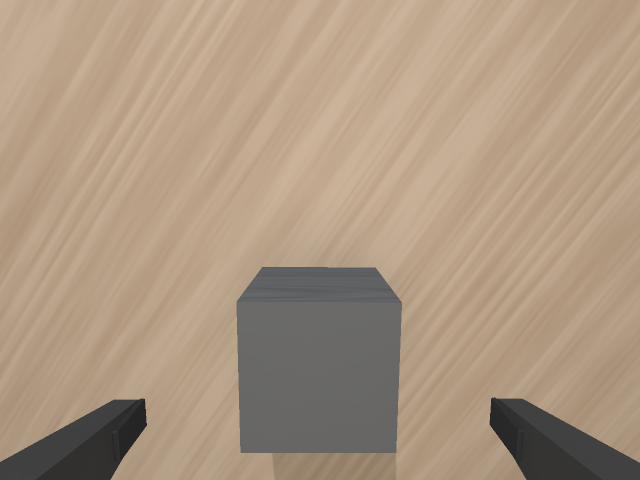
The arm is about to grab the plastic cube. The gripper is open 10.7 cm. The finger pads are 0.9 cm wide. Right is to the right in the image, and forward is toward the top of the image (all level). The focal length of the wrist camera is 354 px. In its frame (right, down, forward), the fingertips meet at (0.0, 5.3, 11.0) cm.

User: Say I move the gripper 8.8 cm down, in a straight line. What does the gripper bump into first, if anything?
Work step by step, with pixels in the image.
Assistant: Path of the gripper's tip: (318, 411) to (318, 314)
Height above the table: 7.5 cm to -1.3 cm
After 7.6 cm, a finger hits the table at (214, 314).
Answer: The table

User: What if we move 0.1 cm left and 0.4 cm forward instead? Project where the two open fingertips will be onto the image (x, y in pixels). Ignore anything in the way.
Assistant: (140, 399) and (485, 398)
